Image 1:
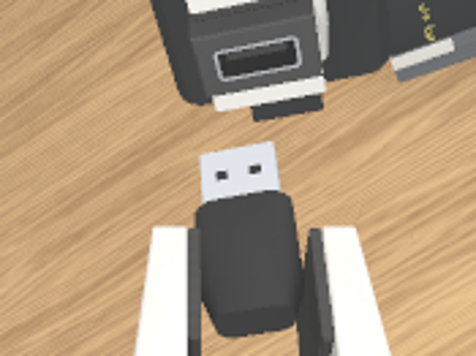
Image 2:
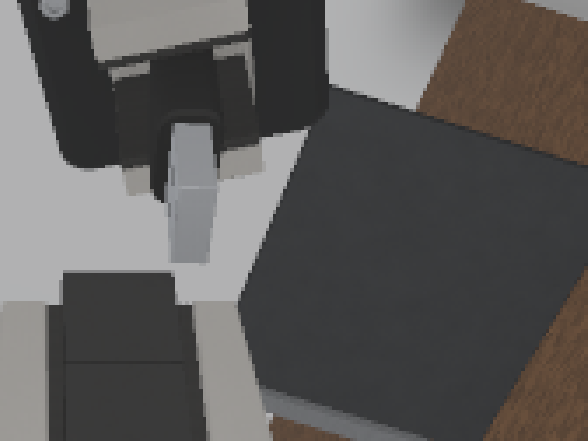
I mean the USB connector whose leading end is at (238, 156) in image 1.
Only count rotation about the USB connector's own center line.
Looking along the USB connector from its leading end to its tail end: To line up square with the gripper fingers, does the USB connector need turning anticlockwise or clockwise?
Anticlockwise
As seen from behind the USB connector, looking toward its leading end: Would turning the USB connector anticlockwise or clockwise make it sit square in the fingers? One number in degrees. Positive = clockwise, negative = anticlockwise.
+13
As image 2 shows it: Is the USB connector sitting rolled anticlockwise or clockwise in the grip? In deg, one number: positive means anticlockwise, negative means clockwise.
-13
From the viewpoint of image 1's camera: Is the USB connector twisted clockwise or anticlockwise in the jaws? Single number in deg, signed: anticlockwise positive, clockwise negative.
+13
